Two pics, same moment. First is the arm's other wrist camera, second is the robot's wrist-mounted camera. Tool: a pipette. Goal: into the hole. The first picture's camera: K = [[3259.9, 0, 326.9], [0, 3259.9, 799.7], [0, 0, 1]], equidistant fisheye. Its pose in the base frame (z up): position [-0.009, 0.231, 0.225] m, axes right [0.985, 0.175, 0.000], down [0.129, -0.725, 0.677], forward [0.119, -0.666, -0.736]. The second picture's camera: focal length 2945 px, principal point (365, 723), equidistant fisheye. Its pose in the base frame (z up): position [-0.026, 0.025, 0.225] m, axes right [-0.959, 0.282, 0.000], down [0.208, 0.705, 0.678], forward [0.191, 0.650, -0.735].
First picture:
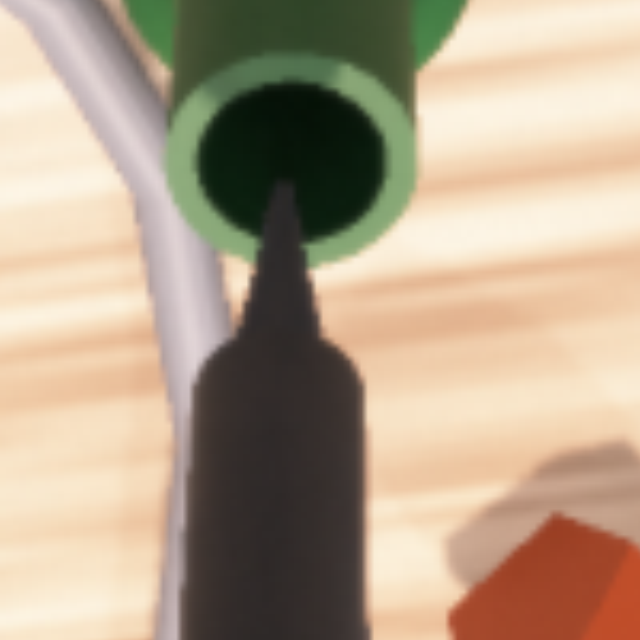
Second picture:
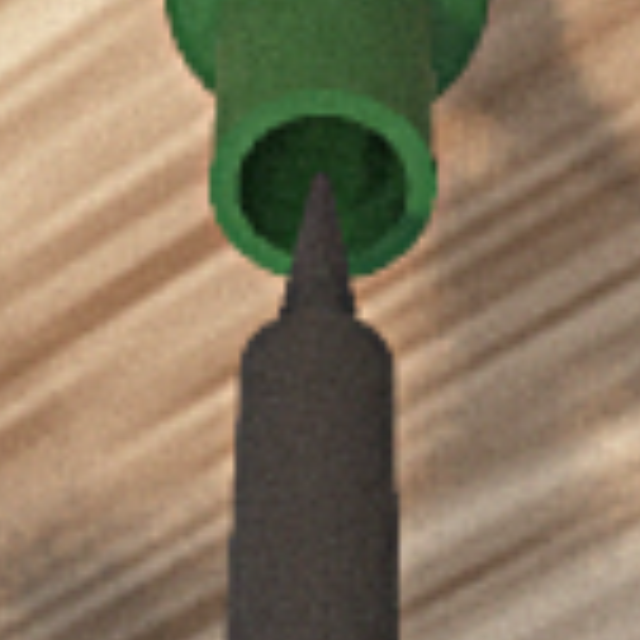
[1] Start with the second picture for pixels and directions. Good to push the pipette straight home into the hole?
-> Yes. It's lined up and straight, so guide it straight in.
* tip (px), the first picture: (282, 190)
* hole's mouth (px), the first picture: (291, 163)
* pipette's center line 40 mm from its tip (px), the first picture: (274, 602)
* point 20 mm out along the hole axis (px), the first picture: (288, 348)
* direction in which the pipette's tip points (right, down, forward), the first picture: [0.00, -0.68, 0.74]
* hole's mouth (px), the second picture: (322, 188)
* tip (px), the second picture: (321, 181)
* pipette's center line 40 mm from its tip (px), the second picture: (313, 559)
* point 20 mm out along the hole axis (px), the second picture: (318, 360)
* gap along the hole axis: 1 mm
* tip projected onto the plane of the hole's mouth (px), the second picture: (321, 172)
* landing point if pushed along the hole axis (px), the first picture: (283, 180)
